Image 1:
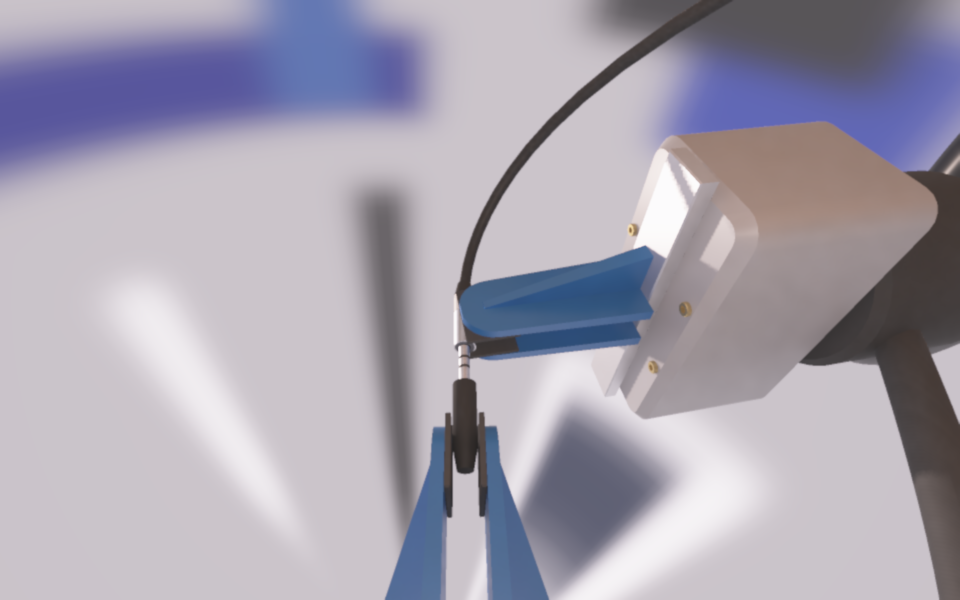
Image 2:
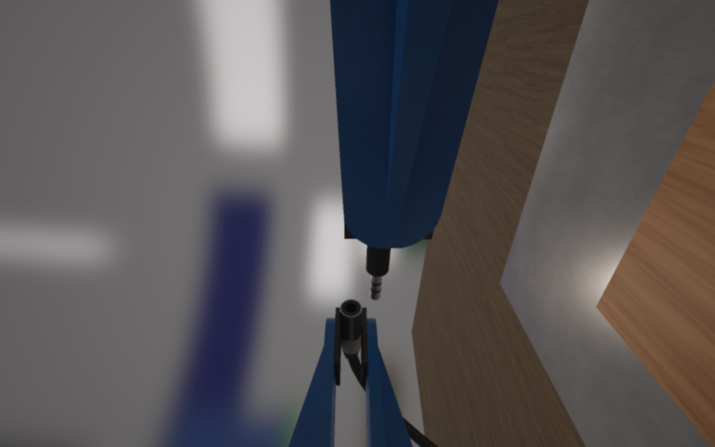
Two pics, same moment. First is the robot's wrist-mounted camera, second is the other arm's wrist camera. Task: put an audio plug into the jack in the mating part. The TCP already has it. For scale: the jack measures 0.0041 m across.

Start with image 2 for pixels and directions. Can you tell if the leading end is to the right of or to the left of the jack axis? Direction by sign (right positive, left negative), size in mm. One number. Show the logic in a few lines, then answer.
Leading end at (375, 297), jack at (351, 307)
Gap along the axis ≈ 5.7 mm
Pushed straight in, it lands at (374, 307)
Its miss has a component of 23.4 px right
Scale that way ≈ 2.85 px/mm
Offset = 23.4 / 2.85 = 8.2 mm
So: 8.2

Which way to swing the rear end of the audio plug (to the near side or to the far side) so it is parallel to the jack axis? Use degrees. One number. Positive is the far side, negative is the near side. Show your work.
If it were straight, the audio plug would be seen about 39° from end-on
It's seen about 39° from end-on
Its rear end leans 39 - 39 = 0°
So: 0

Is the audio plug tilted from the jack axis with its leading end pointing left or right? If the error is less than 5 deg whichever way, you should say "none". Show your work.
Leading end at (375, 297)
20 mm back along its center line: (378, 254)
If it were straight, that would be at (378, 254)
The difference has a component of 0.0 px left
At about 3.3 px/mm, that's 0.0 / 3.3 = 0.0 mm
Its rear end leans asin(0.0 / 20) = 0° that way
So: none
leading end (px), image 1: (464, 346)
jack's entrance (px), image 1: (464, 347)
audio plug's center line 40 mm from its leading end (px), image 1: (465, 469)
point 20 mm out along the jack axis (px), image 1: (465, 398)
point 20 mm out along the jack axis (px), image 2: (351, 268)
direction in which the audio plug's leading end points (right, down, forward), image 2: [0.00, 0.78, 0.62]
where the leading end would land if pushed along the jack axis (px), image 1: (464, 332)

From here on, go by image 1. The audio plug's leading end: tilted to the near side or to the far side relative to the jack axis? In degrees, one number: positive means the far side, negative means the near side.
0
